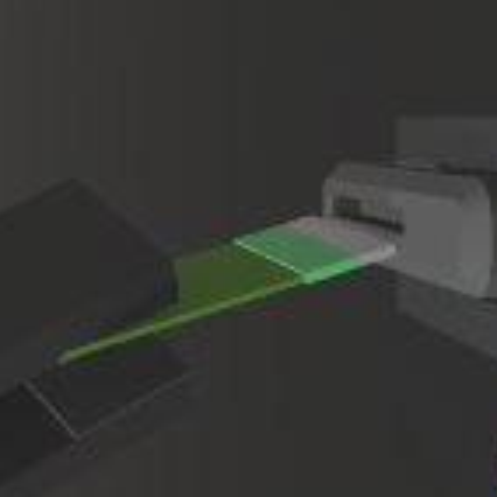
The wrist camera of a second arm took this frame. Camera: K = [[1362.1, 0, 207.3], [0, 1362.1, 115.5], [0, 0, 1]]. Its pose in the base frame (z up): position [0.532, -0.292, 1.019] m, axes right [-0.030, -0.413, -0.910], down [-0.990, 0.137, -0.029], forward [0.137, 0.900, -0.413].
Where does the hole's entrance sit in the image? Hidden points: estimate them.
(362, 212)
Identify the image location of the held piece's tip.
(350, 233)
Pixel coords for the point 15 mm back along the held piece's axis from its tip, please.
(224, 273)
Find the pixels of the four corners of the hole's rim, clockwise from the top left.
(329, 194), (402, 209), (402, 233), (329, 214)
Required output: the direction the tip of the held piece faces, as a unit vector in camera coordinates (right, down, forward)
[0.93, -0.27, 0.24]
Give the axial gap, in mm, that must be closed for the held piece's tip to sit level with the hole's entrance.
1.2 mm
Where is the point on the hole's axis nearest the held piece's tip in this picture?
(352, 212)
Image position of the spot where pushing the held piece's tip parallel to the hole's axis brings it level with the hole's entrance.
(360, 233)
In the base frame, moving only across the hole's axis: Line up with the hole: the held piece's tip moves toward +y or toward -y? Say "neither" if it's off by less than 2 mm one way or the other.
neither
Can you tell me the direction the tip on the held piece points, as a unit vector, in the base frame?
[0.27, -0.21, -0.94]
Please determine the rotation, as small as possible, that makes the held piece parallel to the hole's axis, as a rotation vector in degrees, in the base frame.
[-1, 15, -4]
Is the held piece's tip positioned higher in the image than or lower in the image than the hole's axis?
lower
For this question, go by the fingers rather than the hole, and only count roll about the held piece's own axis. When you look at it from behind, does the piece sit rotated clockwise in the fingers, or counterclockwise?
counterclockwise
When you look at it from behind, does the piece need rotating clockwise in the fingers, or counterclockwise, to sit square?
clockwise
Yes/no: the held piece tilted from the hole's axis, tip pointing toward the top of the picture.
yes
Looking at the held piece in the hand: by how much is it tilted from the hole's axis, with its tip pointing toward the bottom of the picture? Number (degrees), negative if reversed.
-16
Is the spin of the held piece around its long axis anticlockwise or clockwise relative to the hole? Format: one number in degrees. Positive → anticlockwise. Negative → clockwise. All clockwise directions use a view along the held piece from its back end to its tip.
-3
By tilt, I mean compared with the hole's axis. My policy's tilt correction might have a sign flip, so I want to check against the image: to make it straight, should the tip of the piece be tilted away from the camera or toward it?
The tip should be tilted toward the camera.
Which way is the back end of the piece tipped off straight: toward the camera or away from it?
The back end is tipped toward the camera.
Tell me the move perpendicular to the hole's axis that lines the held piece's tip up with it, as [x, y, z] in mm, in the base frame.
[2.3, -1.0, 0.2]
